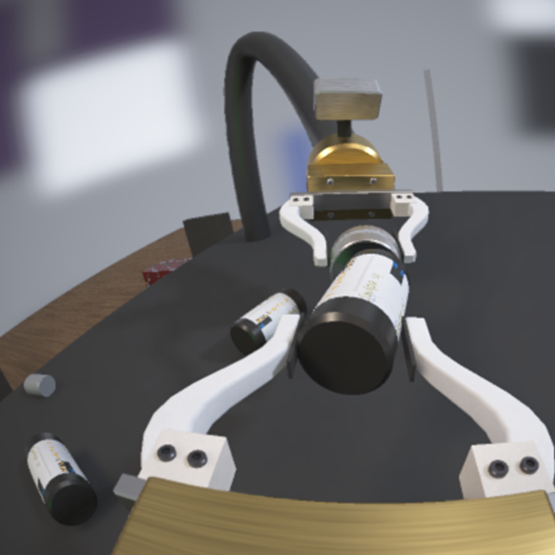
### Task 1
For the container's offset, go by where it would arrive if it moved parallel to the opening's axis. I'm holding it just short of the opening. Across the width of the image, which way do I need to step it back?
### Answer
To the left.
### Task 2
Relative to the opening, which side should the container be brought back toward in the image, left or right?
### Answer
Left
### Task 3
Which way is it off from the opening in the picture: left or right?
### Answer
Right
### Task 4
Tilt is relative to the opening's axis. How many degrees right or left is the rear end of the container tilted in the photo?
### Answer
12° left.
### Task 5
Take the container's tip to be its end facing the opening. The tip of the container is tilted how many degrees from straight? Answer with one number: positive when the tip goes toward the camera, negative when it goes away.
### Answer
-2°
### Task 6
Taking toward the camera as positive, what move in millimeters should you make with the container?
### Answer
-1.7 mm
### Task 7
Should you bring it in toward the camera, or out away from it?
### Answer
Out away from it
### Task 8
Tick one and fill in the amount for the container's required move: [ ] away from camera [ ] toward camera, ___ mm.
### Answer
Away from camera, 1.7 mm
